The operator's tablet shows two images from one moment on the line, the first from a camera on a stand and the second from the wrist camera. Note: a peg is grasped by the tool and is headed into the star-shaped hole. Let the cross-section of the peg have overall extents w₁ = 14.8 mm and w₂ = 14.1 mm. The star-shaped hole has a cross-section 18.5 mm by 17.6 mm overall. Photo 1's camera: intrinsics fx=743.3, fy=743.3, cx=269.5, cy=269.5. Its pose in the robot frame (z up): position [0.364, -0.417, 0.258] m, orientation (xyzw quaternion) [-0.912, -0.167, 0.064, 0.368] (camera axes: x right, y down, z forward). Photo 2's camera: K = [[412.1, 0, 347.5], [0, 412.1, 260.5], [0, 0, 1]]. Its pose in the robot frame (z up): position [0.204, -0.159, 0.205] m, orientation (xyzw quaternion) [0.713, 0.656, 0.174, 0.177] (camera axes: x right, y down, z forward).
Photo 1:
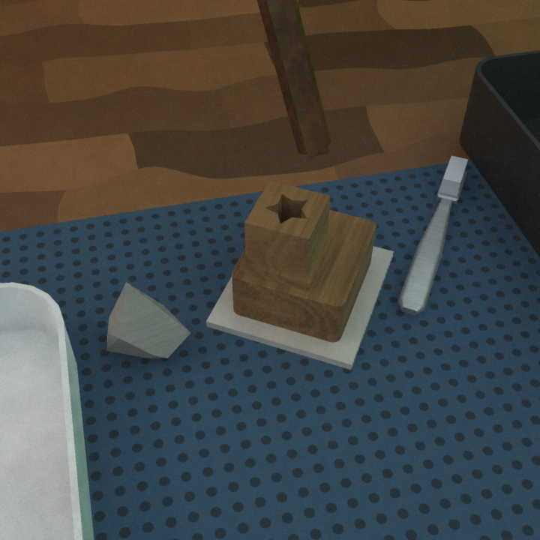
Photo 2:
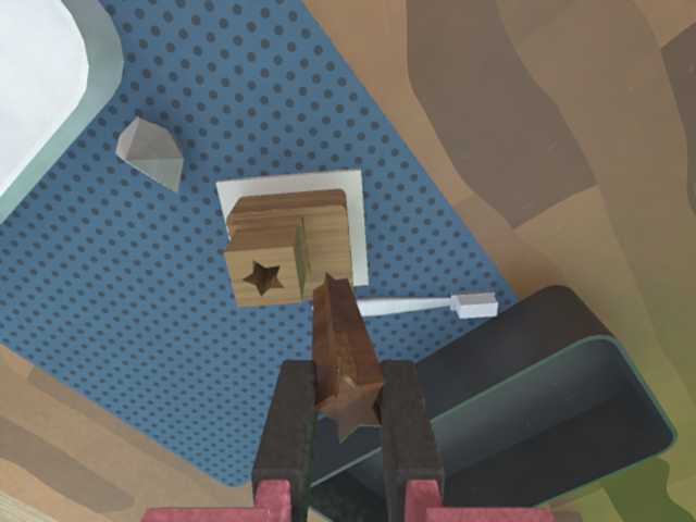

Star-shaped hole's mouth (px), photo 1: [288, 208]
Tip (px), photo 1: [316, 151]
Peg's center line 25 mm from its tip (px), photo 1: [302, 97]
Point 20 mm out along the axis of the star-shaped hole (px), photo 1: [289, 170]
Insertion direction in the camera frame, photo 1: [-0.01, 0.69, 0.72]
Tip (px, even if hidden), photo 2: [332, 289]
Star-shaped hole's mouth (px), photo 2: [264, 278]
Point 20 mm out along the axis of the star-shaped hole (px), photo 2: [255, 305]
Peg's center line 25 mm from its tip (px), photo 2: [335, 306]
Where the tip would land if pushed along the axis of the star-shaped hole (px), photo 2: [332, 277]
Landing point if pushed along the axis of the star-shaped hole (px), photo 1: [315, 168]
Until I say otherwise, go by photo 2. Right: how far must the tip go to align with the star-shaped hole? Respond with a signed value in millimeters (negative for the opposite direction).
-28
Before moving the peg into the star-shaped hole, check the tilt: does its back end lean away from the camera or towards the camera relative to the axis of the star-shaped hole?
Towards
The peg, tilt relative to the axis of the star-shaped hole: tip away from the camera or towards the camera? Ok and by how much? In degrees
19° away
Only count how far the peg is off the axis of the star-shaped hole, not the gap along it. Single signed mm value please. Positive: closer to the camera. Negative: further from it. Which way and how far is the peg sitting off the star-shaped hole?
6
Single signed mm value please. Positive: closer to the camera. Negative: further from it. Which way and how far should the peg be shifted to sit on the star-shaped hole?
-6
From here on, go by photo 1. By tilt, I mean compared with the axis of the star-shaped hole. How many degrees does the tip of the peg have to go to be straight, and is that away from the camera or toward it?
11°, away from the camera
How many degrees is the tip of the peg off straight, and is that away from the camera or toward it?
11°, toward the camera
